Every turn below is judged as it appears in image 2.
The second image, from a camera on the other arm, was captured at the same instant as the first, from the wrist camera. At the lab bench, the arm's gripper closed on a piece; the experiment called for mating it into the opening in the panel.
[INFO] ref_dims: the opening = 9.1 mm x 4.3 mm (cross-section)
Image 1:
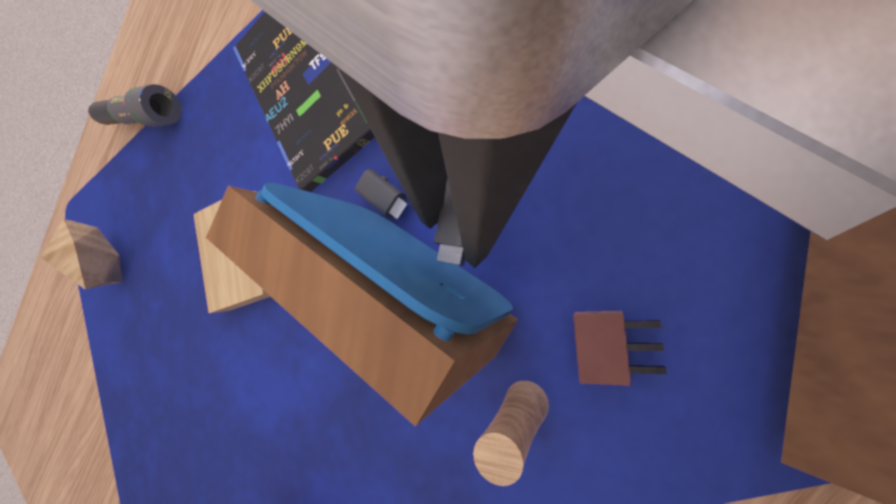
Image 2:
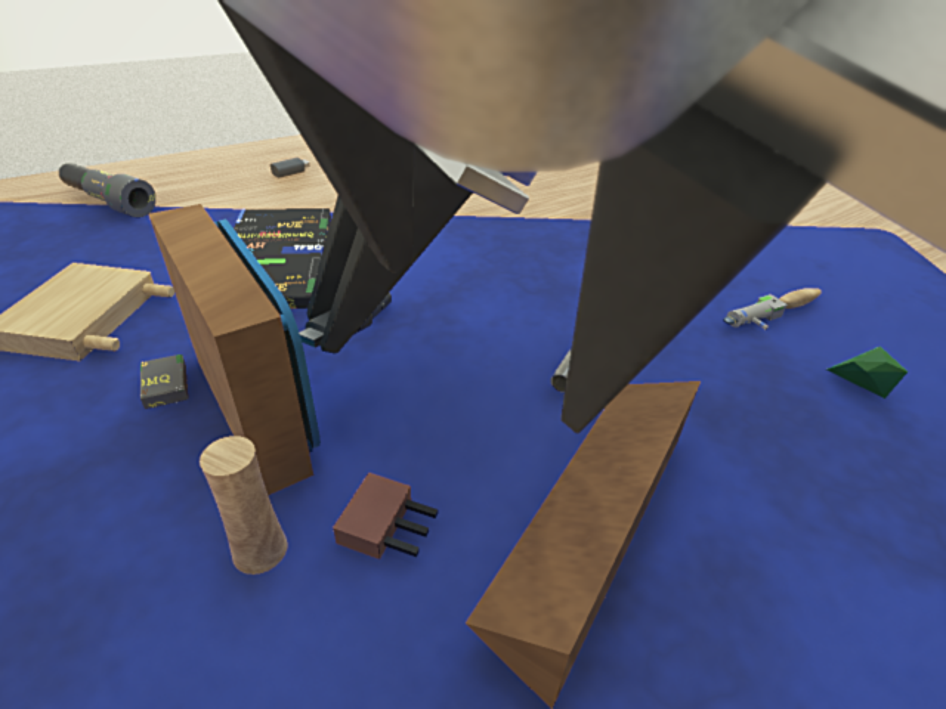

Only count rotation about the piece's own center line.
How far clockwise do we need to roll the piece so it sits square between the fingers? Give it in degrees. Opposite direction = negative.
11
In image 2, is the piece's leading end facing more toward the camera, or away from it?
Toward
